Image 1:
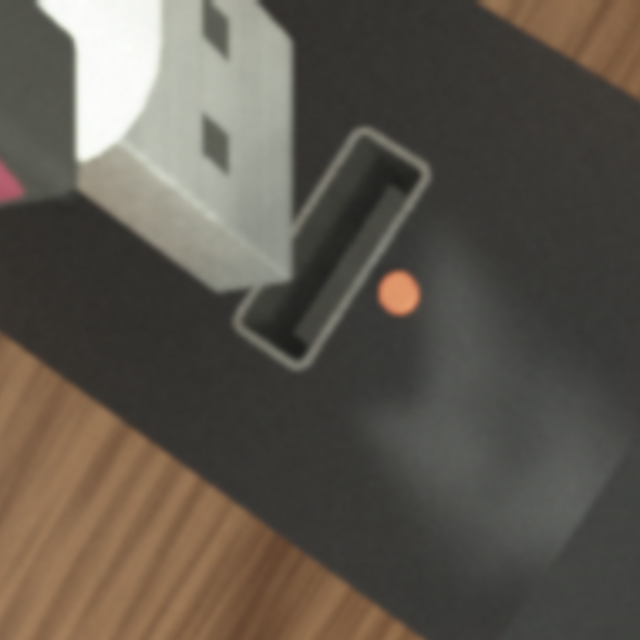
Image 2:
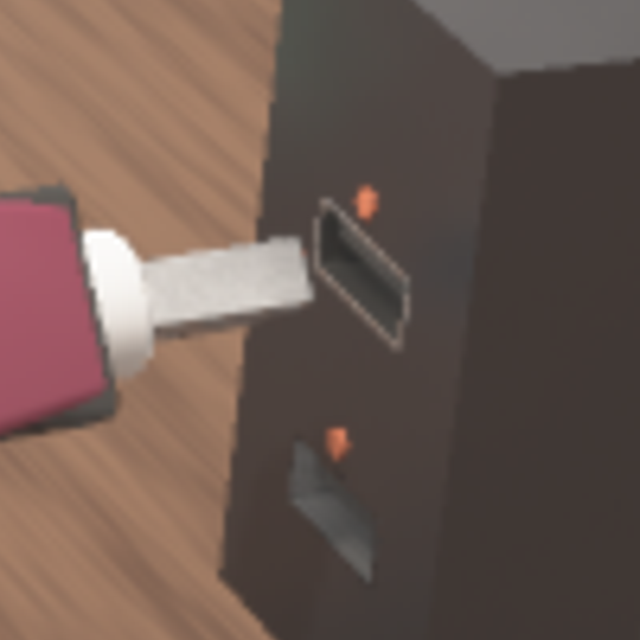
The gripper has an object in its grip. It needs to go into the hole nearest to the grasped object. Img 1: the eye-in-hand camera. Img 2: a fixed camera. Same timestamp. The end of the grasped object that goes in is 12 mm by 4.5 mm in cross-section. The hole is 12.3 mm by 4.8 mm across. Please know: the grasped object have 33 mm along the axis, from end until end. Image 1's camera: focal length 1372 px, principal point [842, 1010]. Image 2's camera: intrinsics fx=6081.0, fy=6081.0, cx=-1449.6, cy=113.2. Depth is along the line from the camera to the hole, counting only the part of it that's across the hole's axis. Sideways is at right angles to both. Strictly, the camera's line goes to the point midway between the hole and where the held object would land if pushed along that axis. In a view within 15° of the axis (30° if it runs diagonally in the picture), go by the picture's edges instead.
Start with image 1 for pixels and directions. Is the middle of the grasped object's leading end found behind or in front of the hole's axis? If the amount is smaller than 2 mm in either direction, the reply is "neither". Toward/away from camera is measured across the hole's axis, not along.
neither
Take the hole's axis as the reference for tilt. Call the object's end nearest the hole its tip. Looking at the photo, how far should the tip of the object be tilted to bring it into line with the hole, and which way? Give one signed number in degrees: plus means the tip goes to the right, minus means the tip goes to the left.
-4.0°
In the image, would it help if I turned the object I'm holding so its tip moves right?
No
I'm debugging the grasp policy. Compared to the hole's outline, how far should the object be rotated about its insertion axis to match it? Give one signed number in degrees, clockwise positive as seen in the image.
35.6°
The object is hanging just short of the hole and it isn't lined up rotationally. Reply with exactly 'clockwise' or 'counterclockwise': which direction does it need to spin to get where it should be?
clockwise
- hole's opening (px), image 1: [330, 248]
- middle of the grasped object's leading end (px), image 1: [255, 168]
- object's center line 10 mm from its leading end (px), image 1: [101, 28]
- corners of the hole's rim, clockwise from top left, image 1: [361, 131], [426, 172], [300, 366], [237, 323]
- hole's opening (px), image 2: [361, 273]
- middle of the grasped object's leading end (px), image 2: [267, 283]
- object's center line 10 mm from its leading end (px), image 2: [131, 305]
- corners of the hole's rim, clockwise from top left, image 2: [323, 201], [406, 282], [399, 347], [316, 264]
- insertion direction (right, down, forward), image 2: [0.98, -0.10, 0.16]
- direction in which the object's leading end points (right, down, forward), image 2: [0.97, -0.14, 0.21]
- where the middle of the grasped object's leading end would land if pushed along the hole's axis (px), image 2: [361, 273]
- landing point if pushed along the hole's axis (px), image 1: [330, 248]
